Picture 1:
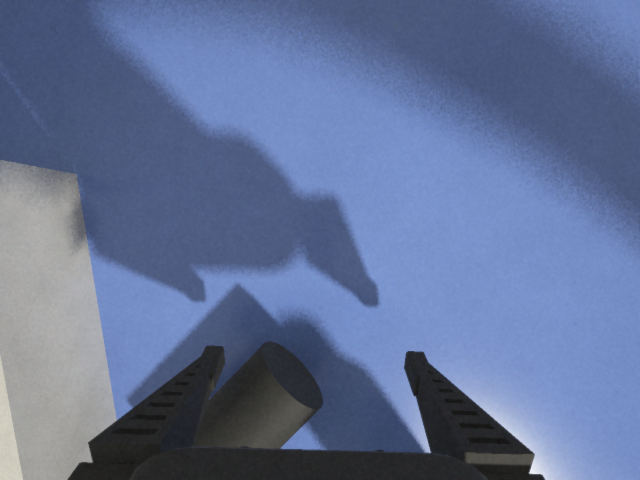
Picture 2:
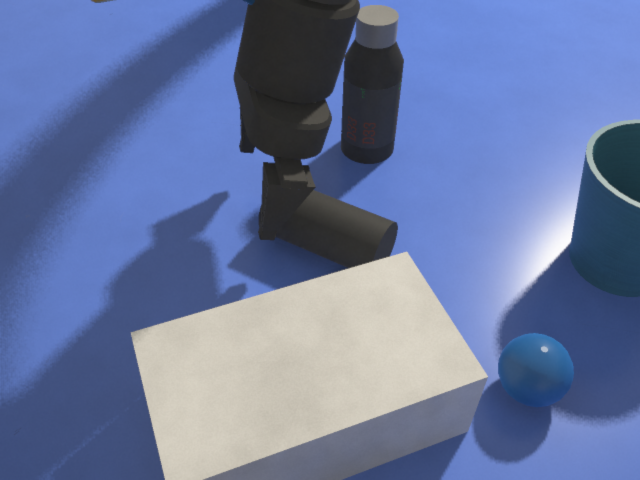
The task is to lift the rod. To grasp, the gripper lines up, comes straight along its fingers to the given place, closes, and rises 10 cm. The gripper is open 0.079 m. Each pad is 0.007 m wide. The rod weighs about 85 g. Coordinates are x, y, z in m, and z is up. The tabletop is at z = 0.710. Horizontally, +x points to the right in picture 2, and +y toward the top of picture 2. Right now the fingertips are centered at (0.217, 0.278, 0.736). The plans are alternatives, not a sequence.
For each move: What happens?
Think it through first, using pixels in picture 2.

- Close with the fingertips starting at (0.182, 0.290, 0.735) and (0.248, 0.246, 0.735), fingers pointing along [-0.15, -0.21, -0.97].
Open fingertips: (205, 177) and (299, 225)
Their height above the table: 0.025 m
Way in: a finger hits the rod at (308, 205).
Answer: A finger hits the rod on the way in.

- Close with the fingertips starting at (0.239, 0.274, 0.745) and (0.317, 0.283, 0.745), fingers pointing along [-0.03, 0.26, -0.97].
Open fingertips: (286, 183) and (404, 175)
Their height above the table: 0.035 m
Way in: a finger hits the rod at (278, 186).
Answer: A finger hits the rod on the way in.
